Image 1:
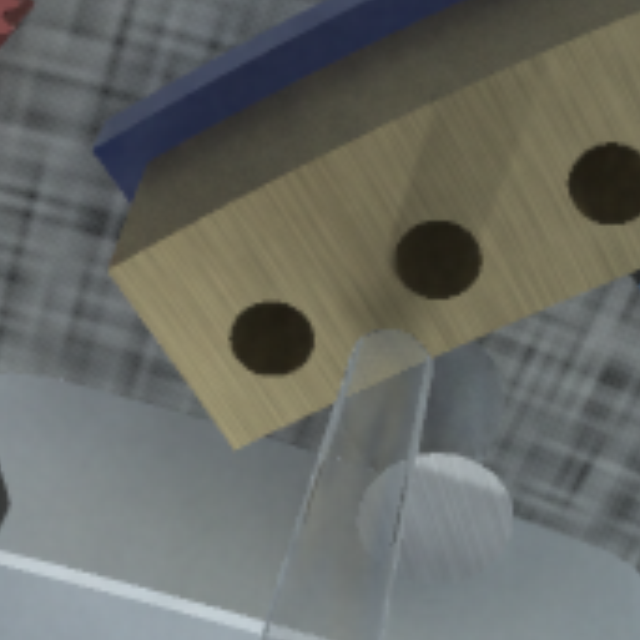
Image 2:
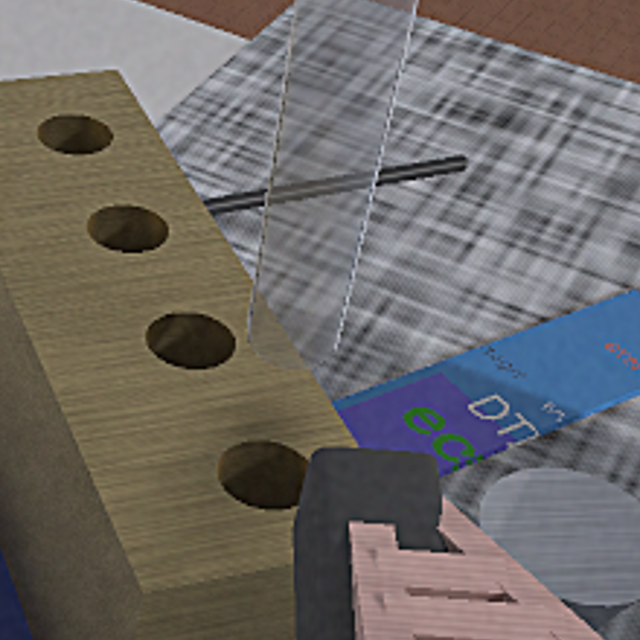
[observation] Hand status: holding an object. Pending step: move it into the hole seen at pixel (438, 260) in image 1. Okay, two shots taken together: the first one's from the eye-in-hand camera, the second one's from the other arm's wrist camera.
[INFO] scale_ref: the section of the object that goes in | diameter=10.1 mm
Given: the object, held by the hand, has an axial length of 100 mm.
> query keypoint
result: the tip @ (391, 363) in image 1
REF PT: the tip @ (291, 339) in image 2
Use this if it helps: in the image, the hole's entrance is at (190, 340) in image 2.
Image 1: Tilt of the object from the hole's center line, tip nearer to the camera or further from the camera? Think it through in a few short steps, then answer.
Tip at (391, 363)
50 mm back along its center line: (336, 580)
If it were straight, that would be at (411, 600)
The difference has a component of 24.9 px nearer to the camera
At about 8.96 px/mm, that's 24.9 / 8.96 = 2.8 mm
Its tail end leans asin(2.8 / 50) = 3° that way, so its tip points further from the camera
So: further

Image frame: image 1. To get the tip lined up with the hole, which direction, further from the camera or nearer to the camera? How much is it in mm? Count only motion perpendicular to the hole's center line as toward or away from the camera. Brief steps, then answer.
Image 1: tip at (391, 363), hole at (438, 260)
Image 2: tip at (291, 339), hole at (190, 340)
Let g be the gap along the axis, d the offset away from image 1's camera, and s the offset to the right in image 1
s ≈ -7.4 mm
In image 1 it looks 11.6 mm out along the axis: 0.37 g + 0.93 d + 0.06 s = 11.6
In image 2 it looks 1.7 mm out along the axis: 0.79 g + 0.07 d + 0.61 s = 1.7
Solving: g = 7.0 mm, d = 10.2 mm
So: nearer, 10.2 mm

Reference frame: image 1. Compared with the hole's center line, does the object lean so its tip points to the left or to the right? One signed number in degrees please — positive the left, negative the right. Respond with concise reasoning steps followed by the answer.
Tip at (391, 363)
50 mm back along its center line: (336, 580)
If it were straight, that would be at (411, 600)
The difference has a component of 71.2 px to the left
At about 10.96 px/mm, that's 71.2 / 10.96 = 6.5 mm
Its tail end leans asin(6.5 / 50) = 7° that way, so its tip points to the right
So: -7
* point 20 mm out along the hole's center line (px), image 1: (451, 325)
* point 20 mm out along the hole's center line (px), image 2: (214, 190)
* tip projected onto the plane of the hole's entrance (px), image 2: (280, 388)
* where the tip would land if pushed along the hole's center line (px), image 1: (389, 340)

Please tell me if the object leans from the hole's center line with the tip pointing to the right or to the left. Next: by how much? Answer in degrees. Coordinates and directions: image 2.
right, 2 degrees

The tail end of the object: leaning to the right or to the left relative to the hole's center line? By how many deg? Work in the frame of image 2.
left, 2 degrees

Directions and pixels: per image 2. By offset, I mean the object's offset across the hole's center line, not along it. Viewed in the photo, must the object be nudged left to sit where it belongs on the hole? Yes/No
Yes
